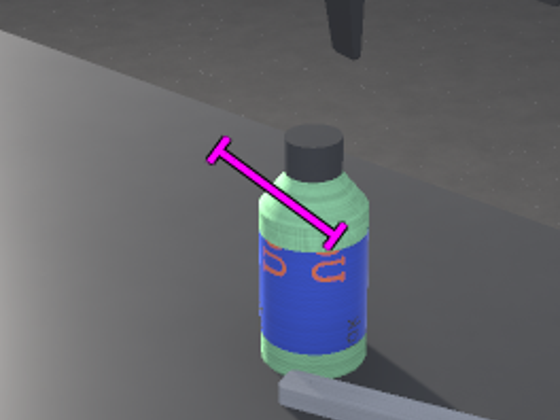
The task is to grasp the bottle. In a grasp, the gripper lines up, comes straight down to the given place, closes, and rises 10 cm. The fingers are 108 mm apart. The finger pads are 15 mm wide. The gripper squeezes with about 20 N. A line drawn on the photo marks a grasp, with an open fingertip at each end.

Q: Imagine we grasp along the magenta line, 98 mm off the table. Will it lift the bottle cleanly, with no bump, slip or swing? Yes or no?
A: No
